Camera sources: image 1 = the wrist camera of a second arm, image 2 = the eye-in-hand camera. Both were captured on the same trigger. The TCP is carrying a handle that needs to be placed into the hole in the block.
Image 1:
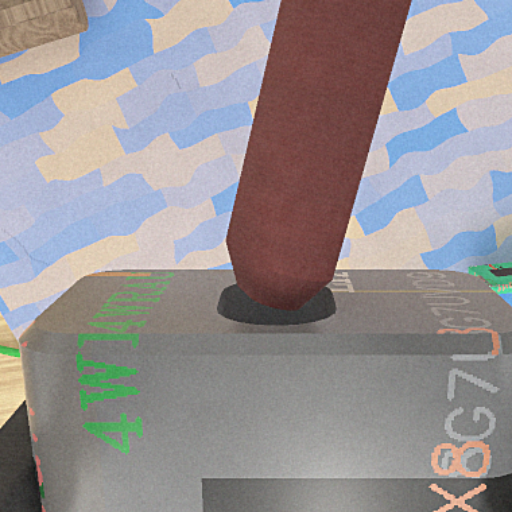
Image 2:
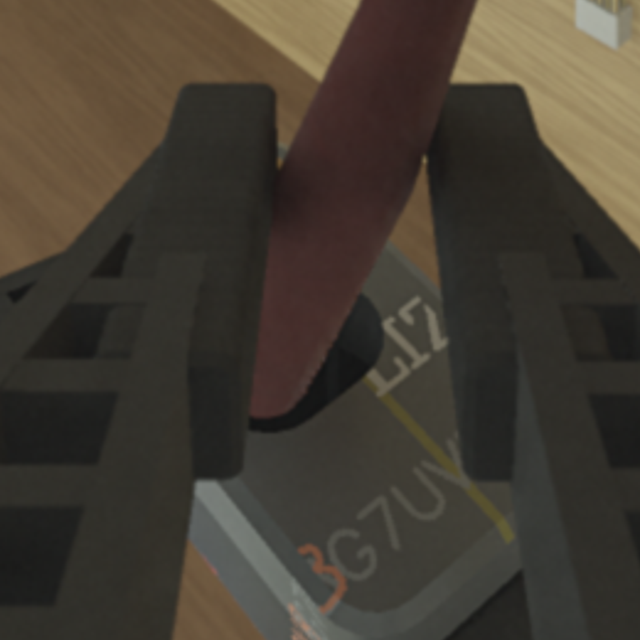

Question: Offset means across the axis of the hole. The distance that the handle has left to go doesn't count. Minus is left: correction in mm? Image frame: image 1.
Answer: 0.9 mm
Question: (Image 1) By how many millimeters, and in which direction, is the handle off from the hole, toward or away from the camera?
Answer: 1.9 mm toward the camera
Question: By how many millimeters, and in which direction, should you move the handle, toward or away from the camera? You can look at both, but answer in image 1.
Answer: 1.9 mm away from the camera
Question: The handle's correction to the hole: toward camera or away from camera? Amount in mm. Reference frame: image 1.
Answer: Away from camera, 1.9 mm.
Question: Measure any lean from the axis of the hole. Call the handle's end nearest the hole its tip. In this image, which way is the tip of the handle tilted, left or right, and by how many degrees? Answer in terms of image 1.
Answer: Left, 14 degrees
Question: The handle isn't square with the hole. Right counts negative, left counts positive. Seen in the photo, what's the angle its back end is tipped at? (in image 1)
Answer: -14°
